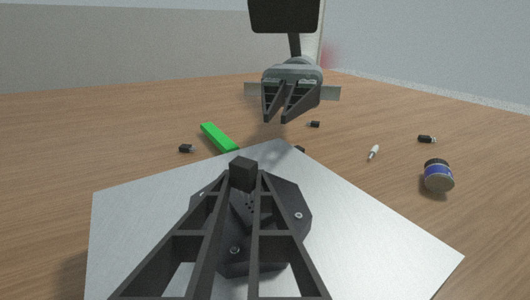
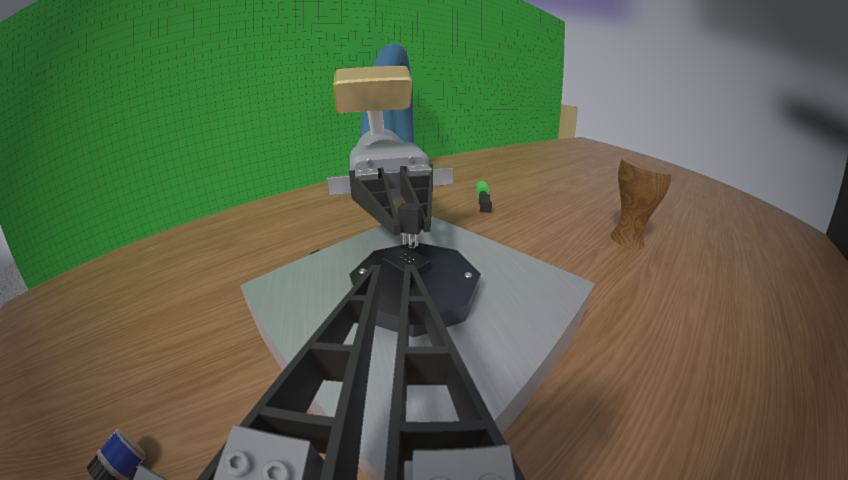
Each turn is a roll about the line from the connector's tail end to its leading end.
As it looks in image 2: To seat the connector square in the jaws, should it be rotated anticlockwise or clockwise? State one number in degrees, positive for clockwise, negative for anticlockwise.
-29.1
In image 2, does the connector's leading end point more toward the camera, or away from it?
Away
